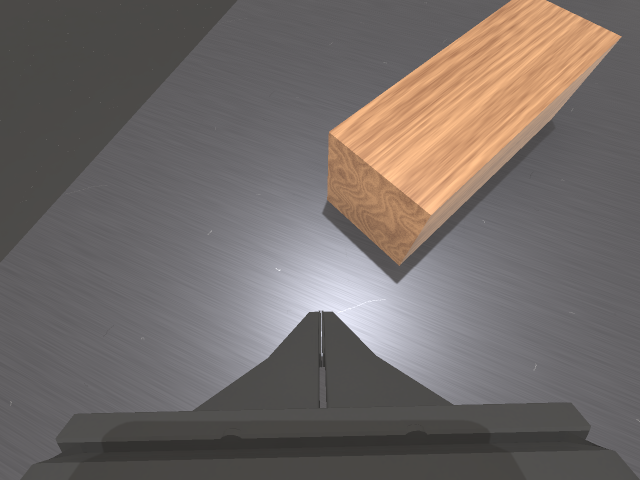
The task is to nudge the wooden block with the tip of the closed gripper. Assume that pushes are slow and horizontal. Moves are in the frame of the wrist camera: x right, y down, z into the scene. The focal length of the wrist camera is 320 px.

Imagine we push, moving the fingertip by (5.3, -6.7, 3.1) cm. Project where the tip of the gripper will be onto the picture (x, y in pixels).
(443, 145)

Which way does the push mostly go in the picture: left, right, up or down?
up

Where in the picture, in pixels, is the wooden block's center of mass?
(464, 124)

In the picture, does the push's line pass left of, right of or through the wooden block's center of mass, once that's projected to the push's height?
Through it

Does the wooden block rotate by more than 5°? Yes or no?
No
